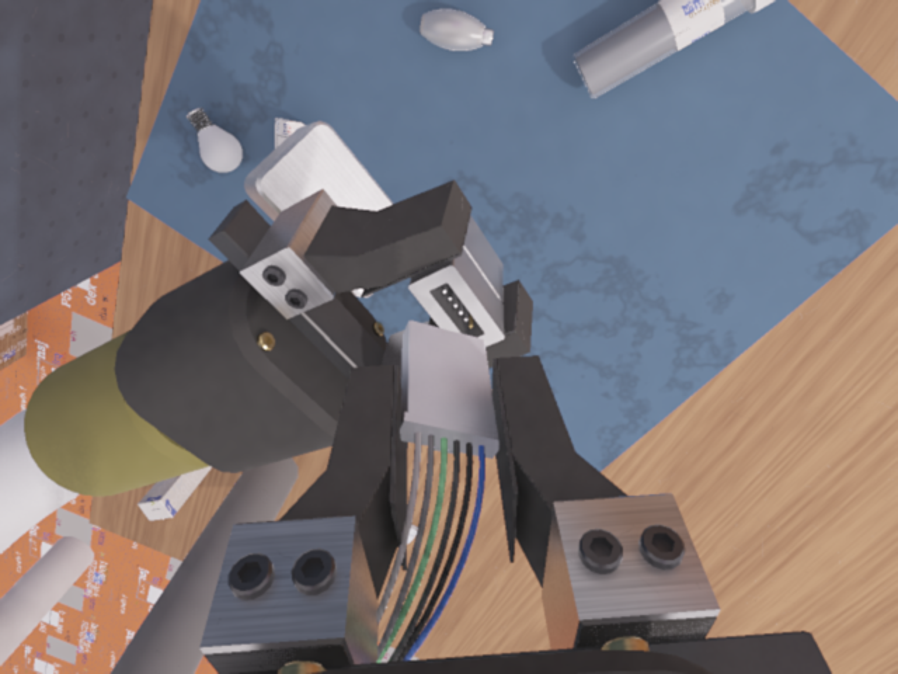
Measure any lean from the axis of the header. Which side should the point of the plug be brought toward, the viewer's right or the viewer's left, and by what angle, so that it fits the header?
The viewer's right, 6°
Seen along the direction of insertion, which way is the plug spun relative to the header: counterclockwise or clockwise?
It's spun counterclockwise.
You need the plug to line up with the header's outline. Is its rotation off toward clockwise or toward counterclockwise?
It's off toward counterclockwise.
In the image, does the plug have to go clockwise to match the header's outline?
Yes.
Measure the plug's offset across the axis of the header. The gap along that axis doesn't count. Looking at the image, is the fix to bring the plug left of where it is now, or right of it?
The fix is to bring it right.
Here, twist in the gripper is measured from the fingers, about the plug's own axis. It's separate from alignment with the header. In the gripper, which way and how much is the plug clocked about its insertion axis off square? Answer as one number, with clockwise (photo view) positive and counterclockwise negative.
23°
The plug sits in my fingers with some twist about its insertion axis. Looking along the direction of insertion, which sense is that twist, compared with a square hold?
Clockwise
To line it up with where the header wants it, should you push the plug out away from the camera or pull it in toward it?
Push out
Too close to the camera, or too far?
Too close.
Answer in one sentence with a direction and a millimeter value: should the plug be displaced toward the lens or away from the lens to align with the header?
It should be displaced 3 mm away from the lens.
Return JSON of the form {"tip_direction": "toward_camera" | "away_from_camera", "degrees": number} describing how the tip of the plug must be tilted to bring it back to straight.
{"tip_direction": "toward_camera", "degrees": 2}
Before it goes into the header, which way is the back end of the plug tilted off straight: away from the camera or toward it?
The back end is tilted 2° toward the camera.
